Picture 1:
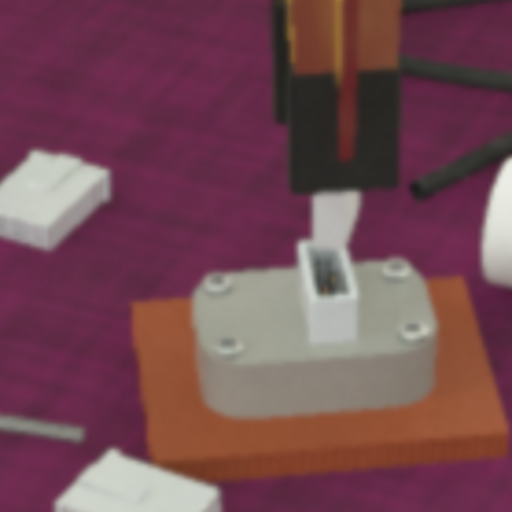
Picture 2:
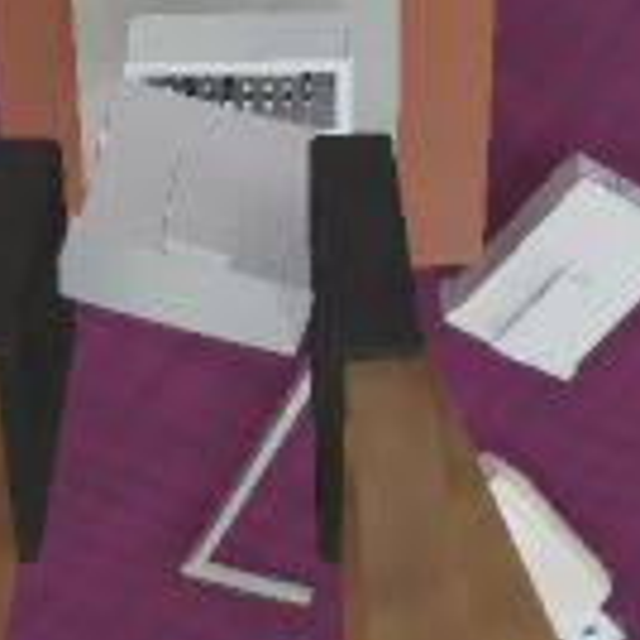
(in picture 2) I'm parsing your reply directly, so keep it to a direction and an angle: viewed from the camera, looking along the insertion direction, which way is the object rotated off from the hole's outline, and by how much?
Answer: clockwise 17°
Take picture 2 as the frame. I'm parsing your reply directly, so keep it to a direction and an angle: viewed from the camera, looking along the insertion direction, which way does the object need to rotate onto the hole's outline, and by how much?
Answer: counterclockwise 17°
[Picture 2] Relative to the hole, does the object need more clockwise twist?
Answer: No.
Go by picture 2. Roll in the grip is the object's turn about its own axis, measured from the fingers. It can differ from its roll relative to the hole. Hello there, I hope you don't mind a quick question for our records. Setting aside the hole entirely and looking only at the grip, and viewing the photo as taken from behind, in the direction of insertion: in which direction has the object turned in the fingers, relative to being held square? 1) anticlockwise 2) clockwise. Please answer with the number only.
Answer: 2
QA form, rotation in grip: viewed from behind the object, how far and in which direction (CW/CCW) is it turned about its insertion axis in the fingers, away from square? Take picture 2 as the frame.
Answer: 17° CW
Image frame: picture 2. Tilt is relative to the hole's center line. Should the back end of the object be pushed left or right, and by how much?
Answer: Right, 2°
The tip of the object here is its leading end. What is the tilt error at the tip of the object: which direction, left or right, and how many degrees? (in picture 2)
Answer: Right, 2°
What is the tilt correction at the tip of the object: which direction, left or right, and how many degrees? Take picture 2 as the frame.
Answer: Left, 2°
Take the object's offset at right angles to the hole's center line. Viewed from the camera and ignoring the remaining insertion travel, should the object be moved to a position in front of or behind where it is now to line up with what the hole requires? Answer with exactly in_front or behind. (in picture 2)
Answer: behind
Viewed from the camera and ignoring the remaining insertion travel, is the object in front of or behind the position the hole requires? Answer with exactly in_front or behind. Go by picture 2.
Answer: in_front
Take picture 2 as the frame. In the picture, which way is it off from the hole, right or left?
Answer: left
